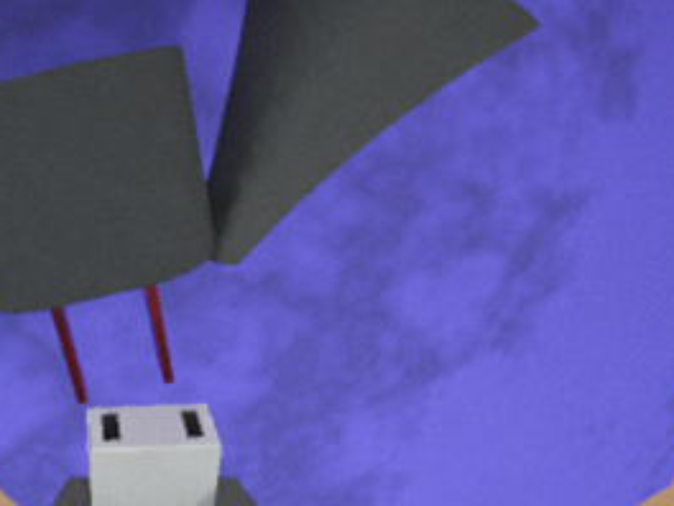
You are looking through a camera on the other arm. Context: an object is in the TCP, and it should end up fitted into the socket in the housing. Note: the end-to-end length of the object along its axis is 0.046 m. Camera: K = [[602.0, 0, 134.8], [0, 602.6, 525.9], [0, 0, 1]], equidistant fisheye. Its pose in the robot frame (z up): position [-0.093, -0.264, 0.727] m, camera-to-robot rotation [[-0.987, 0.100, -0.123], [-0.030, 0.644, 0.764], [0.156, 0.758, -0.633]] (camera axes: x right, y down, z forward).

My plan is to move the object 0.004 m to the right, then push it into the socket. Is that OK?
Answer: Not yet. Tilt the object's back end 12 deg to the right, pivoting on its tip. Then make that move, and push it straight in.

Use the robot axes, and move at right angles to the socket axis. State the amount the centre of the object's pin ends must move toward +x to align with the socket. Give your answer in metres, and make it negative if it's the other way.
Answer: -0.004

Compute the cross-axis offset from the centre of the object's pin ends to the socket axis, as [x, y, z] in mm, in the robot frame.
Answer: [-4.3, 0.0, 0.3]

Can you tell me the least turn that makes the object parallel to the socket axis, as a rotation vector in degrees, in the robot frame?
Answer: [-1, 1, -12]

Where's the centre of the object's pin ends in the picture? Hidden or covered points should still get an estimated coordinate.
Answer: [124, 384]

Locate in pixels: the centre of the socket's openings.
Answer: [151, 425]

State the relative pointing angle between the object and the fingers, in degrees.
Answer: 23

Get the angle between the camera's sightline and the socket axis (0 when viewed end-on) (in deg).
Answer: 56

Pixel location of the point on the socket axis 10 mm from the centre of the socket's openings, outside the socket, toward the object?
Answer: [153, 368]

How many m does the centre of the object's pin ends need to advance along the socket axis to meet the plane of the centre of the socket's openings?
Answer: 0.008 m

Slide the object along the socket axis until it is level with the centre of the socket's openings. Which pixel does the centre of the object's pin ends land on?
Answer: [123, 426]
